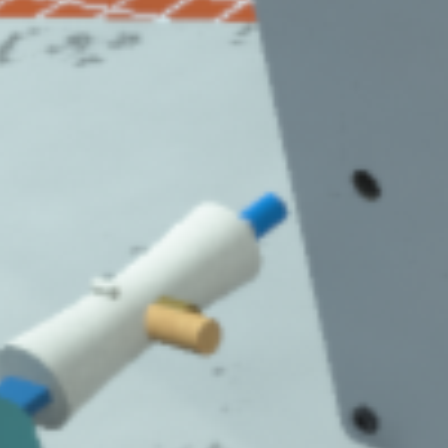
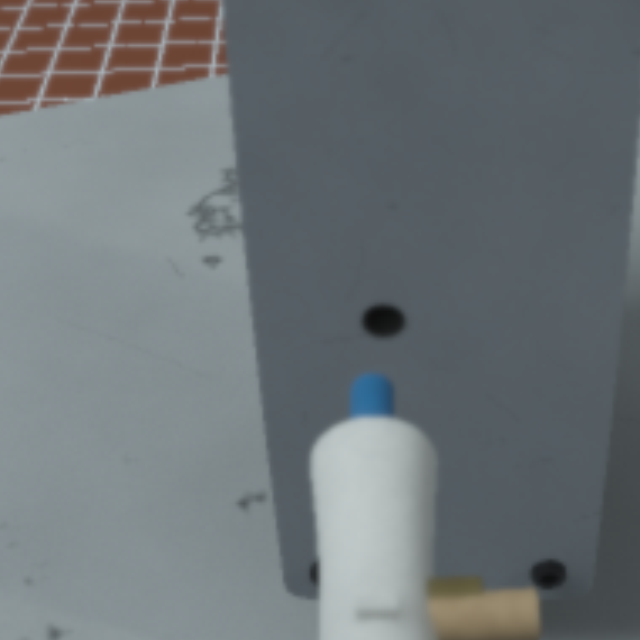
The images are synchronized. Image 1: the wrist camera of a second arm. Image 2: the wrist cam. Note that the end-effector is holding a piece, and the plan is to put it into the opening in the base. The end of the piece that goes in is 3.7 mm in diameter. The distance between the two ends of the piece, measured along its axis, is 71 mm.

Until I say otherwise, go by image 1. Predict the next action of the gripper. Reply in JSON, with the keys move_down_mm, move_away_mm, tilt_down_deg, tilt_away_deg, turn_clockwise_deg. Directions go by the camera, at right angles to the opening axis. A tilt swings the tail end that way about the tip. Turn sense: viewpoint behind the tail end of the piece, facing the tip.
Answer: {"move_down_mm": 4.2, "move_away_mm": 2.9, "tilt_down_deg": -1, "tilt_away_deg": 4, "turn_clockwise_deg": 0}
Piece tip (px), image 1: (275, 206)
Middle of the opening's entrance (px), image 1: (366, 185)
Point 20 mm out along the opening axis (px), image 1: (263, 260)
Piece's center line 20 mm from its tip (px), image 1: (169, 285)
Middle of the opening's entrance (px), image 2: (383, 321)
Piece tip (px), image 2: (372, 388)
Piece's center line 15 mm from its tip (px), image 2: (375, 509)
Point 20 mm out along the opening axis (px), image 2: (375, 462)
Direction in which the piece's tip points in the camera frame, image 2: [-0.06, -0.46, 0.89]
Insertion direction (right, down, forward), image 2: [0.00, -0.48, 0.88]
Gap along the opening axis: 0.0158 m
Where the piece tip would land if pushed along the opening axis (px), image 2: (379, 281)
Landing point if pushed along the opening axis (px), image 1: (357, 148)
